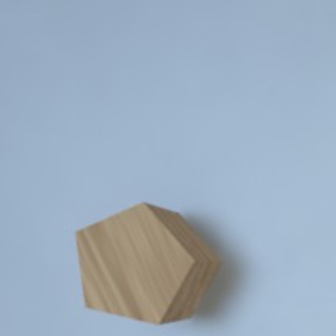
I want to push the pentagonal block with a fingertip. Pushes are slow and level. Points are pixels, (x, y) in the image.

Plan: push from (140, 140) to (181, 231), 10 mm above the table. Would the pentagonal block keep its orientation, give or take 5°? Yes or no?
No

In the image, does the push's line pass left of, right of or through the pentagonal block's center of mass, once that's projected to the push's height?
Right of it

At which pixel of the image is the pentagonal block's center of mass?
(151, 266)
